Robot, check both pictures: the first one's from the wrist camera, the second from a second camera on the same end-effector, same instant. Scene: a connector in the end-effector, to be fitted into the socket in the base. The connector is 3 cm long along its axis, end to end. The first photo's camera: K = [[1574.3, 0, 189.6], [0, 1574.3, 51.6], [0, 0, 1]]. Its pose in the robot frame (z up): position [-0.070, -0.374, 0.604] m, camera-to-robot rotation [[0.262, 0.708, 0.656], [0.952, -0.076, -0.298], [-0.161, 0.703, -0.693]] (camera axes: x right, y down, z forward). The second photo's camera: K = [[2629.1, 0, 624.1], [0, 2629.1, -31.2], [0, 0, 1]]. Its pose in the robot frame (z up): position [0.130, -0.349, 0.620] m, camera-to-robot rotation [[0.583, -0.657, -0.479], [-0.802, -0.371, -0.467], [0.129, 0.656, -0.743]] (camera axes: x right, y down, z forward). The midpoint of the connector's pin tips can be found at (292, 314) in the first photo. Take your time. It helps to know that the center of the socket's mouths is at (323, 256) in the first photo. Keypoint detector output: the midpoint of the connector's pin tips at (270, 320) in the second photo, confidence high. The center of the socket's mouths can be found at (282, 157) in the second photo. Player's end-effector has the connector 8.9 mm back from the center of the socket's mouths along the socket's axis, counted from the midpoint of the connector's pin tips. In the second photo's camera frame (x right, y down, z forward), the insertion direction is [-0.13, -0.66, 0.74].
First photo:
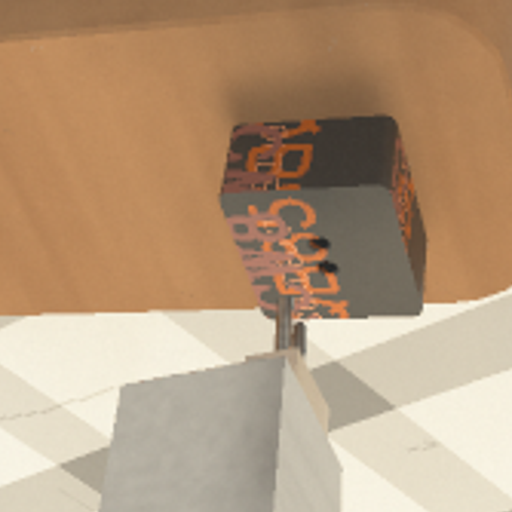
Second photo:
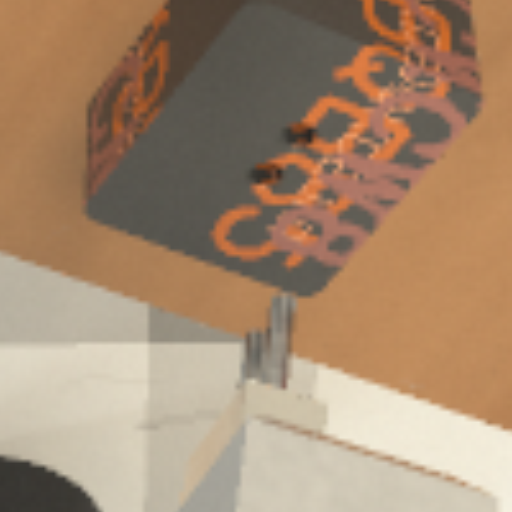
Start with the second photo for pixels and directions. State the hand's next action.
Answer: Swing the connector's tail end 7 degrees to the right and 2 degrees nearer to the camera, pivoting on its tip. Twist it 7 degrees clockwise, as seen from its tail end. Move the connector 1 mm to the right and 3 mm nearer to the camera. Then guide it straight in.
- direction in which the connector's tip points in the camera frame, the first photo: [0.11, -0.62, 0.78]
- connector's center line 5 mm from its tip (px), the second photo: (261, 393)
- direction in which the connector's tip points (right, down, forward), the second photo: [-0.01, -0.68, 0.73]
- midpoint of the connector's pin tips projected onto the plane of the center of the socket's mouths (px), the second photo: (265, 201)
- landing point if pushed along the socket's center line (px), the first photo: (304, 232)
